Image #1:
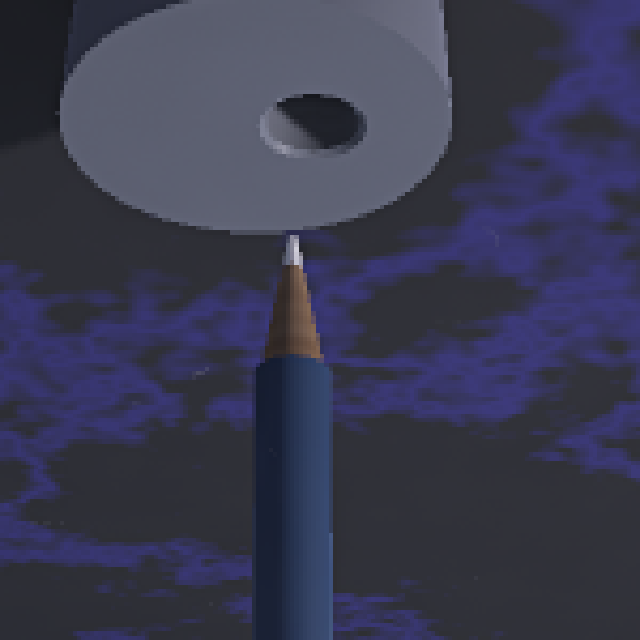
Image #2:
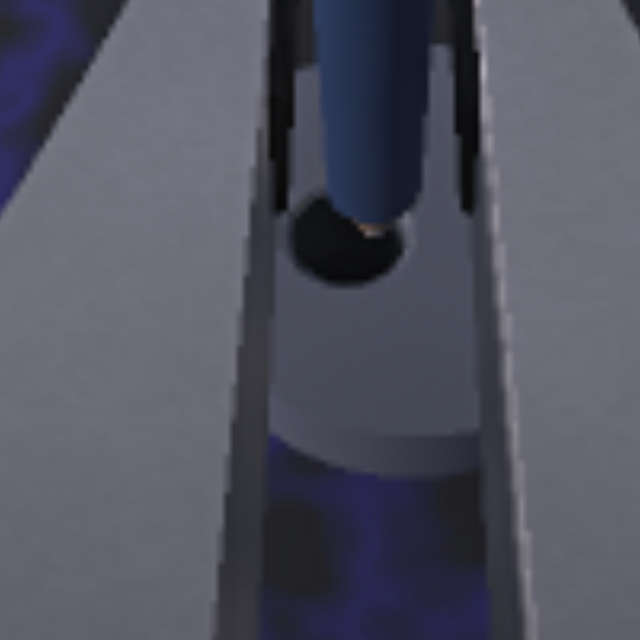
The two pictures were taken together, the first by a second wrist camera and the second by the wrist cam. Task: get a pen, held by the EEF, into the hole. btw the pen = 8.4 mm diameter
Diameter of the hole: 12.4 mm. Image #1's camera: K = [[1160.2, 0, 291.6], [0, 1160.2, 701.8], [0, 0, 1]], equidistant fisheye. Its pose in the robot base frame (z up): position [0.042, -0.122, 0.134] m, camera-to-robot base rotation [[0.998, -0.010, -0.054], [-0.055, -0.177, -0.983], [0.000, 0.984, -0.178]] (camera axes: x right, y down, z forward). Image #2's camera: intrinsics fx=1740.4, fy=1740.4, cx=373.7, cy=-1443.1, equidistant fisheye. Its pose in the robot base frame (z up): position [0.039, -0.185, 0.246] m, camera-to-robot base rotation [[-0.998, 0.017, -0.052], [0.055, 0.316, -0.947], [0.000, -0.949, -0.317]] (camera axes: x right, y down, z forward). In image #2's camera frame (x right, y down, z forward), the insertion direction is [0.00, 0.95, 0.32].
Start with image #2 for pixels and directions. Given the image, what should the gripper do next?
Shift the pen 2.6 mm left and 6.4 mm away from the camera. Then slide it straight in.
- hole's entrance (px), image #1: (312, 127)
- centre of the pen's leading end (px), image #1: (292, 236)
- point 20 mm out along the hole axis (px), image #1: (314, 251)
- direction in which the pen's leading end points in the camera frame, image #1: [0.00, -0.98, 0.18]
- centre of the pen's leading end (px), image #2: (374, 234)
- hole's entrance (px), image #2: (348, 235)
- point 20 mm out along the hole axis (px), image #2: (346, 186)
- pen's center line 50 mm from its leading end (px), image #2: (374, 71)
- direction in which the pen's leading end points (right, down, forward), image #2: [0.00, 0.95, 0.32]
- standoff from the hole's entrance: 21.9 mm
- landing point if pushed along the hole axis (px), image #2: (374, 284)
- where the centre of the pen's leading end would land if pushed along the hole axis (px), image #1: (292, 97)
